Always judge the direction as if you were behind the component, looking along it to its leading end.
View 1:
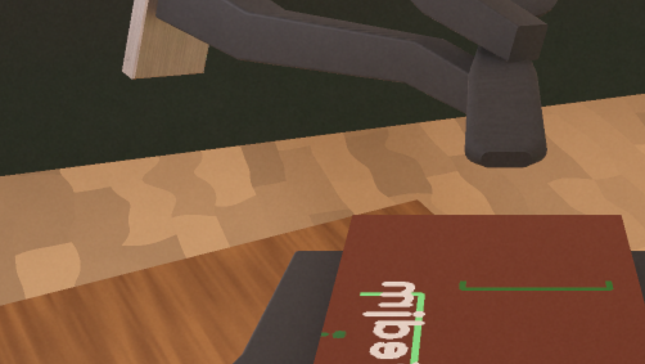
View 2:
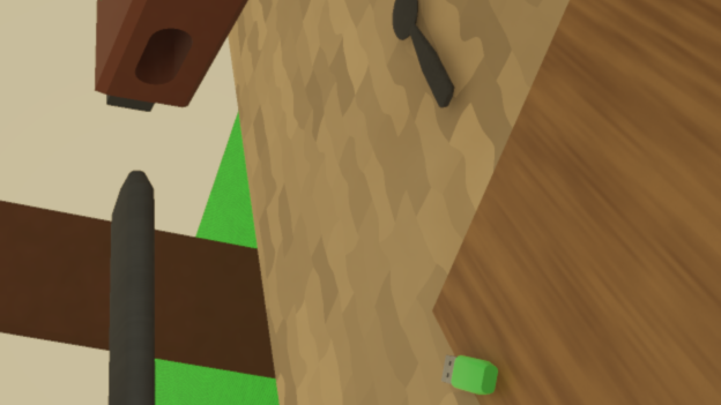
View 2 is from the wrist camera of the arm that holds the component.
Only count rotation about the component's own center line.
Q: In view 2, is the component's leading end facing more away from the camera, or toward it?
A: away

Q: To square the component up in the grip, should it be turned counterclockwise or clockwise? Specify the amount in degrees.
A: counterclockwise, 16°

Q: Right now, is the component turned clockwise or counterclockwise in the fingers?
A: clockwise
